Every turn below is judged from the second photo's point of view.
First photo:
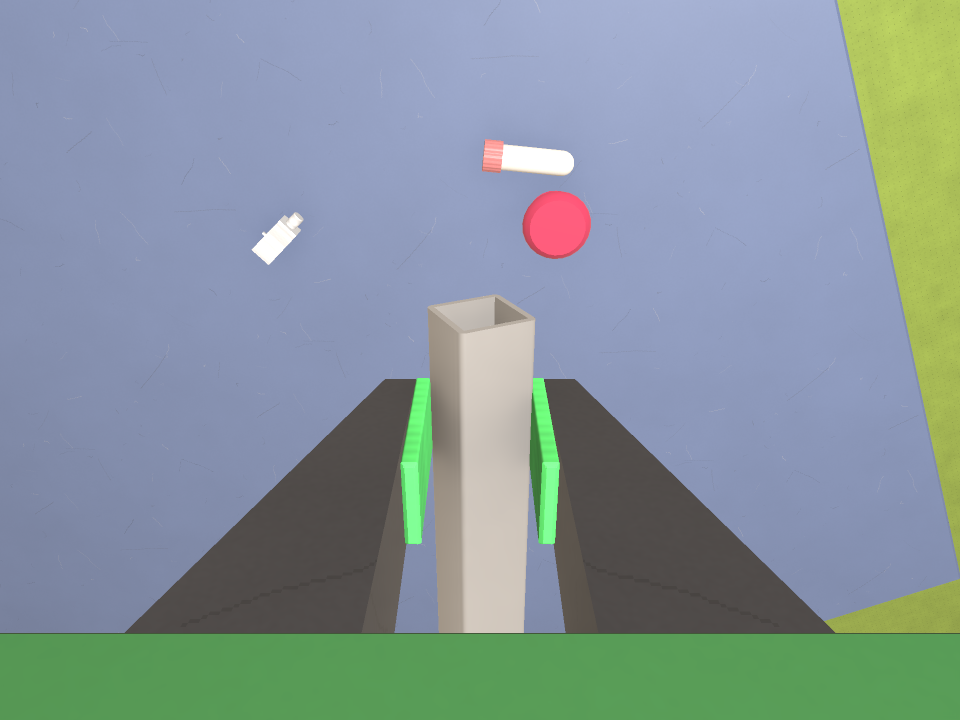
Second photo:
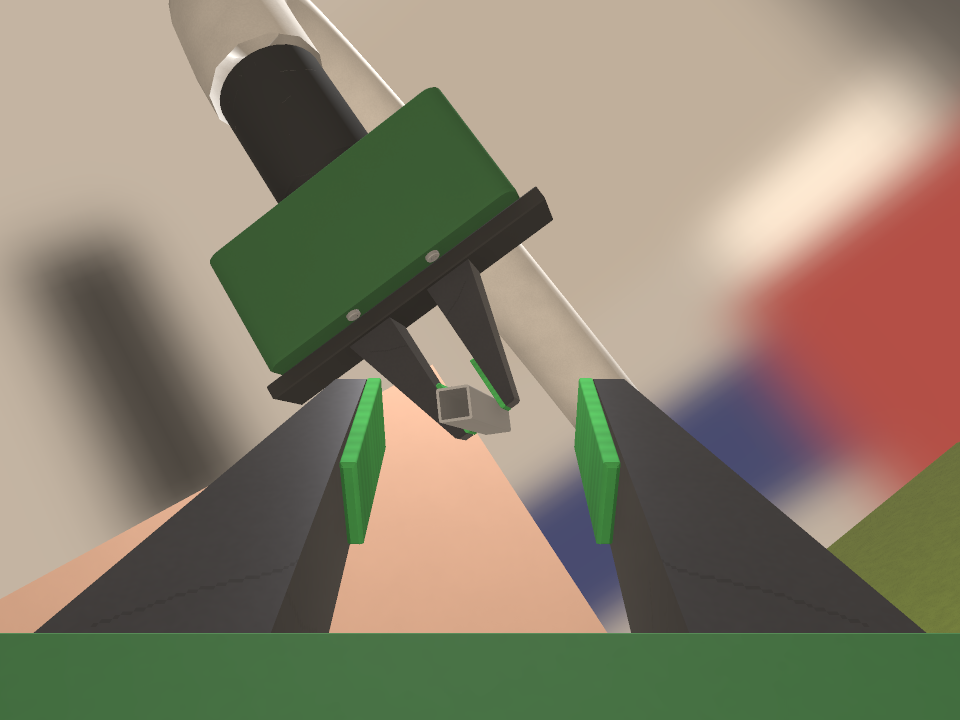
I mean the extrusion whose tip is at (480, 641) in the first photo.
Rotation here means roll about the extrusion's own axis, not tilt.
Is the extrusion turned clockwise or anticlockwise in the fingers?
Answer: clockwise
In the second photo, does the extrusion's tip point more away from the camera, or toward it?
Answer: toward
